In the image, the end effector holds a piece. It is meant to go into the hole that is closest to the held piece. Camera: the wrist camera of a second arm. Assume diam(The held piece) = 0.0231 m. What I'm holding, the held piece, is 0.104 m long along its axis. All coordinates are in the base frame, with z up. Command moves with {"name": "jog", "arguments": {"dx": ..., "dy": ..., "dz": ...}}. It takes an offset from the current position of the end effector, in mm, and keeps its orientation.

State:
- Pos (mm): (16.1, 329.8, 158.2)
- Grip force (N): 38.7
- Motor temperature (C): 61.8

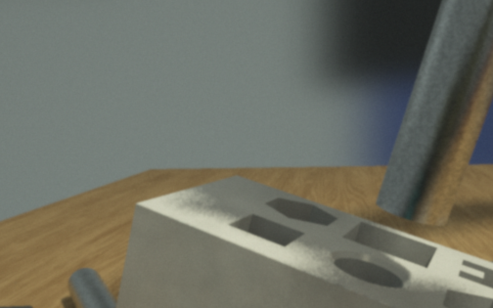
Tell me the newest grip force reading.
38.7 N
